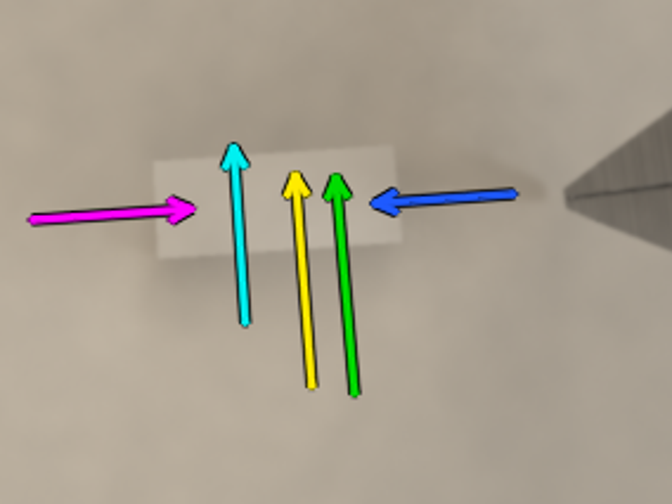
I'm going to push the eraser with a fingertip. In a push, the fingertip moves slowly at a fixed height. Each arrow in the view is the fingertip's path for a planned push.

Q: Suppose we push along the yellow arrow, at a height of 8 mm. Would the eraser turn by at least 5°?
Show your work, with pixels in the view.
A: The push goes from [311, 385] to [295, 175].
In the view, it goes mostly up.
The center of mass is at [275, 202].
The push's line passes right of the center of mass.
Pushing up, right of the center of mass, turns it counterclockwise.
Answer: Yes
